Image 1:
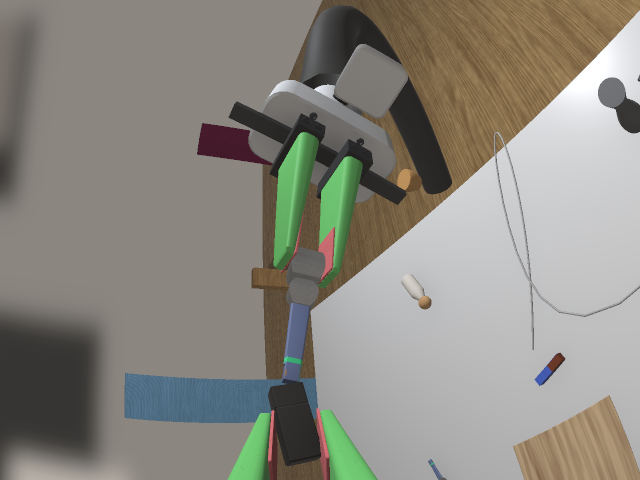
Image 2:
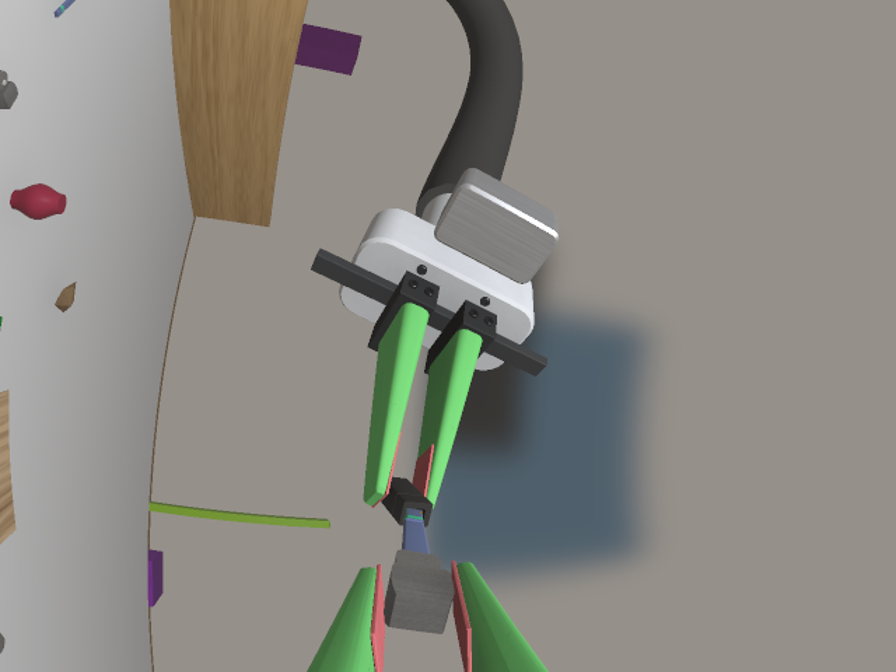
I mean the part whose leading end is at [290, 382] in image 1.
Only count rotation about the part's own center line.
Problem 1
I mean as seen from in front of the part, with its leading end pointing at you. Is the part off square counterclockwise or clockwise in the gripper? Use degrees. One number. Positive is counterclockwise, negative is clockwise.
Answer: 14.0
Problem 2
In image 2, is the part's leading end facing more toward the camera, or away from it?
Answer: Away
